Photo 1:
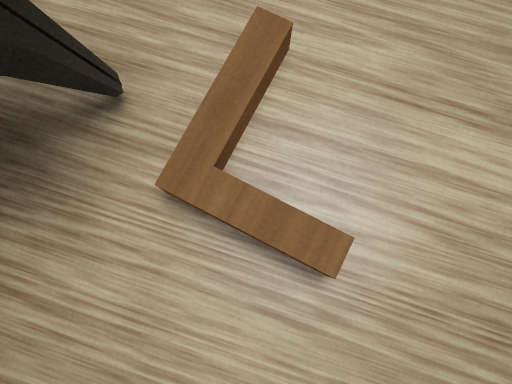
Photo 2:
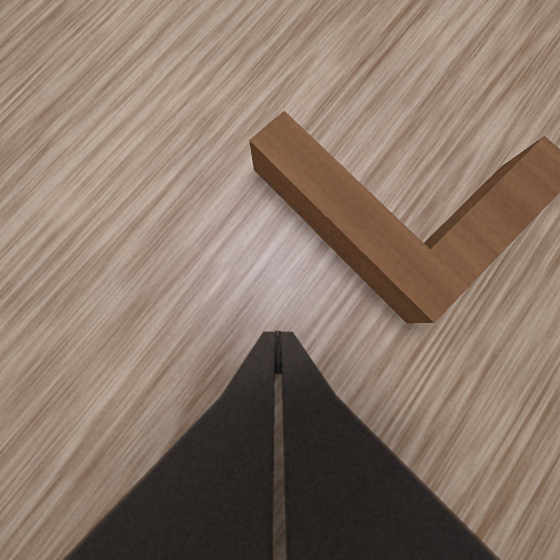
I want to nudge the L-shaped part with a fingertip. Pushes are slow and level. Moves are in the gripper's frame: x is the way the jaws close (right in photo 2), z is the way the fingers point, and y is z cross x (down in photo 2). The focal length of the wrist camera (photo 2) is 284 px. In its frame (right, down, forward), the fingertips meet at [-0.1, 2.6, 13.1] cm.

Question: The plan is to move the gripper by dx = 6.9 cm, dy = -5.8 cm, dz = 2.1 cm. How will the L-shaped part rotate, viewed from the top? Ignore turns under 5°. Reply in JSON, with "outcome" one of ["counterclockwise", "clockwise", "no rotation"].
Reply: {"outcome": "no rotation"}

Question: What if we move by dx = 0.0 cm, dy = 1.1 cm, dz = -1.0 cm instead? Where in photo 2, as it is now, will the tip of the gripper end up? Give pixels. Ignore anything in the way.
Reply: [278, 369]

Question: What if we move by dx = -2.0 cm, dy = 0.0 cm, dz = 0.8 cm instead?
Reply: [235, 329]

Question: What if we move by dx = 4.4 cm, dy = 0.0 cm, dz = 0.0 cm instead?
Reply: [373, 334]

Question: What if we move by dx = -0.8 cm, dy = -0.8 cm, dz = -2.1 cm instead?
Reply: [256, 337]
